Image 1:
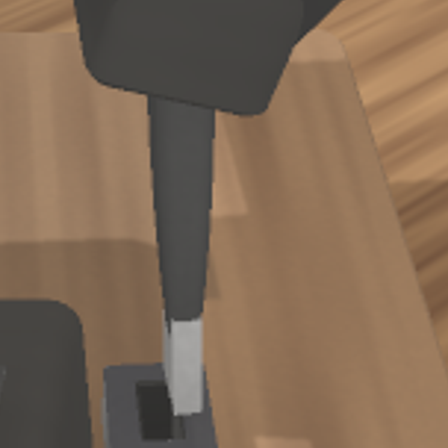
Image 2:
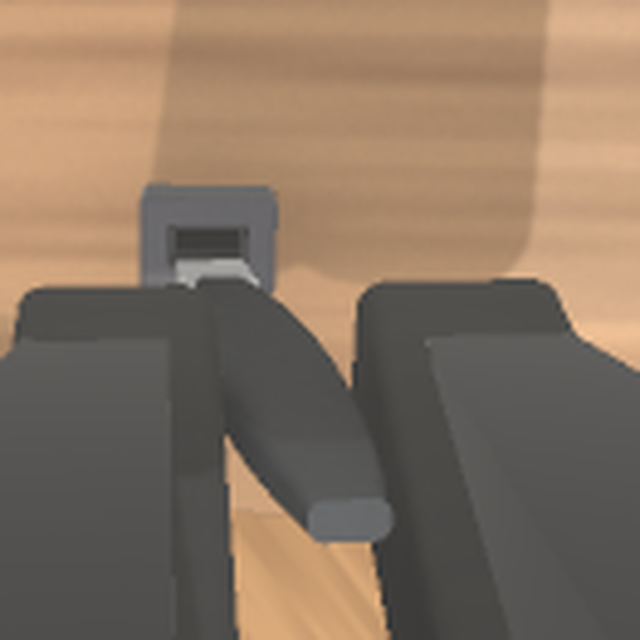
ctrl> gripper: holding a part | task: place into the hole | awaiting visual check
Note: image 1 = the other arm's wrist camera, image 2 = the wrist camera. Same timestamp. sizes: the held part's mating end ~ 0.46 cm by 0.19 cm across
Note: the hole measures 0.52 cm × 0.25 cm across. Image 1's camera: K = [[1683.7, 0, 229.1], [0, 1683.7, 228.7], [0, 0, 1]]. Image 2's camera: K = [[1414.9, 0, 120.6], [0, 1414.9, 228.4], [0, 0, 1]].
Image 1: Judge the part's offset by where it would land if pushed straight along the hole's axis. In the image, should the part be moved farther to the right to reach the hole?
No
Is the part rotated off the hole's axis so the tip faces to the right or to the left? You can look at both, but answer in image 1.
right
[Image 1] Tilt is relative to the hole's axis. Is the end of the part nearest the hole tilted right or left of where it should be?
right
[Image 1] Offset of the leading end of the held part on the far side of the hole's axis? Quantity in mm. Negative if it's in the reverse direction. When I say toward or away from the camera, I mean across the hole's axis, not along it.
0.3
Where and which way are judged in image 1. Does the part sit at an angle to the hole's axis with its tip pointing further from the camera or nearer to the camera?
nearer
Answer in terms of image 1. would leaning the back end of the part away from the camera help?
no
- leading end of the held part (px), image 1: (183, 394)
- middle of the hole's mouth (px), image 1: (160, 409)
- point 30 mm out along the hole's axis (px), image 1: (177, 33)
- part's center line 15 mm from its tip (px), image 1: (181, 205)
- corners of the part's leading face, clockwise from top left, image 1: (166, 376), (191, 374), (200, 412), (174, 415)
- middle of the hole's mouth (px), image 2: (207, 247)
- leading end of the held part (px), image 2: (208, 272)
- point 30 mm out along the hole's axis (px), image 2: (208, 382)
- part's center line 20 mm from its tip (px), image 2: (251, 346)
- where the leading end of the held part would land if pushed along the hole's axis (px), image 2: (208, 268)
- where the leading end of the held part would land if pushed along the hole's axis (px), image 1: (182, 407)
